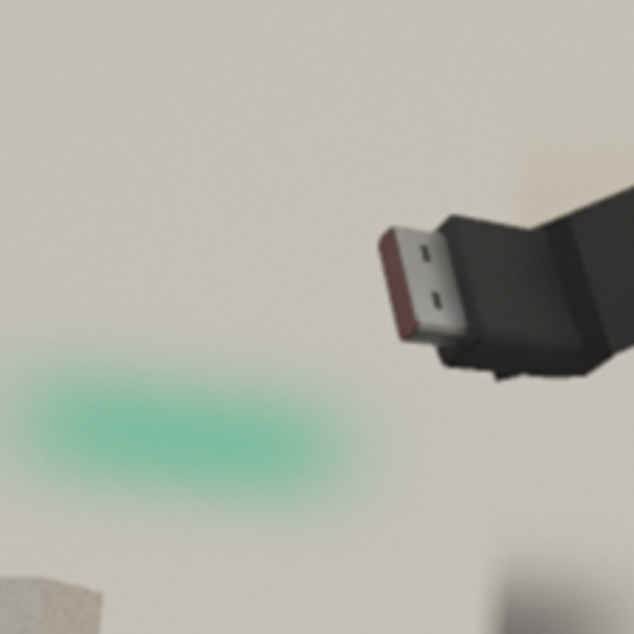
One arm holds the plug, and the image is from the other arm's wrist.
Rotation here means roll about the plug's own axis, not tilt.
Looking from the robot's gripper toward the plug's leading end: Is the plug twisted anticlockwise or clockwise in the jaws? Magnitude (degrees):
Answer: Clockwise, 19°
